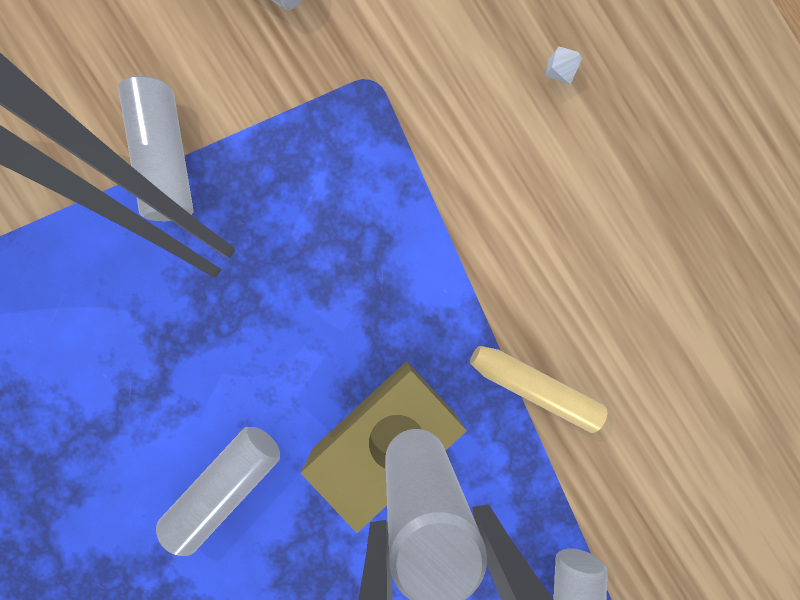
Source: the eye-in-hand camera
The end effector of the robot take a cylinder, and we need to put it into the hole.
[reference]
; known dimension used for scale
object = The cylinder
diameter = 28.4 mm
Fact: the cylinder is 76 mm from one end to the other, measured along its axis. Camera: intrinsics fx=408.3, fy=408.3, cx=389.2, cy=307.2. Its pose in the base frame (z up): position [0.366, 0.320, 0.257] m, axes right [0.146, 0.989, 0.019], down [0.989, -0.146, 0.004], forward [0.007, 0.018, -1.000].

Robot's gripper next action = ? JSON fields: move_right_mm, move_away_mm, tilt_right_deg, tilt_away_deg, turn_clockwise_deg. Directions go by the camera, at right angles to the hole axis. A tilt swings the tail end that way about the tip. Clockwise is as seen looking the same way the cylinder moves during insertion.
{"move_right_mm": -7.8, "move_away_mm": 1.0, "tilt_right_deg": 0, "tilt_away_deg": -2, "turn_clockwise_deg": 0}
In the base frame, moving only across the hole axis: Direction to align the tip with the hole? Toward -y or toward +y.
-y
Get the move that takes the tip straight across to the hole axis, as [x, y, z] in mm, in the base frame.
[1.2, -7.8, 0.0]
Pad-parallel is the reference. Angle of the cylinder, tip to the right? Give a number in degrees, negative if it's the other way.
0
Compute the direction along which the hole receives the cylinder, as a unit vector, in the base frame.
[0.00, 0.00, -1.00]
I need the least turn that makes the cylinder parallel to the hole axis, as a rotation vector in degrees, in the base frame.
[0, -2, 0]
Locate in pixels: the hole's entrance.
(397, 443)
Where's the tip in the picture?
(415, 457)
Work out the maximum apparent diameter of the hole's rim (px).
57 px
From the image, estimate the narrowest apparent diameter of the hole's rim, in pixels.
56 px
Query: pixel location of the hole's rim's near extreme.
(392, 415)
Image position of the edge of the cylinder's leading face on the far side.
(419, 482)
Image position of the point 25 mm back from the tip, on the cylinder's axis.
(420, 481)
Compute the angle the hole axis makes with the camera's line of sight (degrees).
19 degrees
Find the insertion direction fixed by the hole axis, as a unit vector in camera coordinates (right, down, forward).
[-0.02, 0.00, 1.00]
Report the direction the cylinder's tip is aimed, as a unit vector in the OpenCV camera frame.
[-0.03, -0.04, 1.00]
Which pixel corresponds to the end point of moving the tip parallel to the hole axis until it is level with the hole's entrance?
(411, 438)
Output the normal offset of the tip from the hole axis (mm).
7.9 mm
